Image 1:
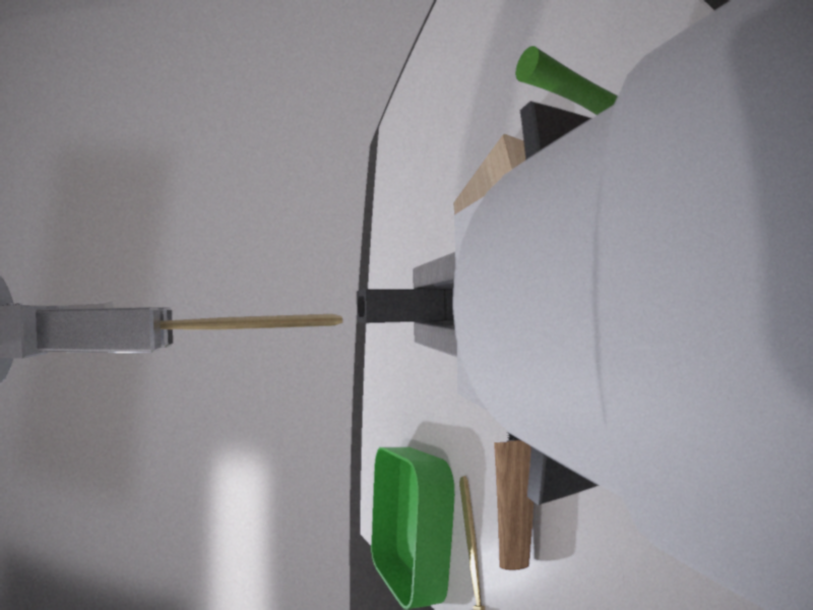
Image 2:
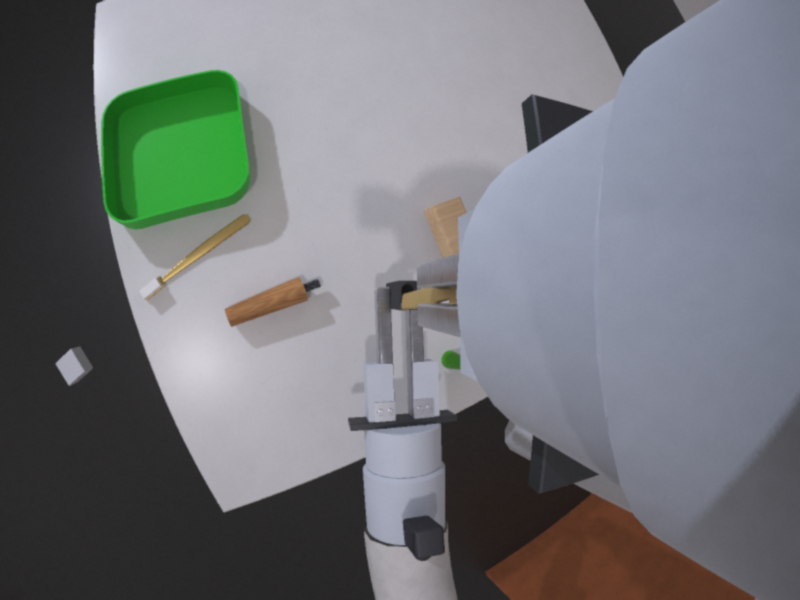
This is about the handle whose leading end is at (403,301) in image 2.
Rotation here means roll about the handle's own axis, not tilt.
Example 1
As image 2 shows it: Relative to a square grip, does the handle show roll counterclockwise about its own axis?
no

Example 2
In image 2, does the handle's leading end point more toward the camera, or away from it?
away

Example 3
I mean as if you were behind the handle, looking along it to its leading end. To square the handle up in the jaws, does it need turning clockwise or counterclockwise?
counterclockwise

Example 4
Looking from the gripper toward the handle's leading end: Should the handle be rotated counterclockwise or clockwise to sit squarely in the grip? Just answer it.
counterclockwise
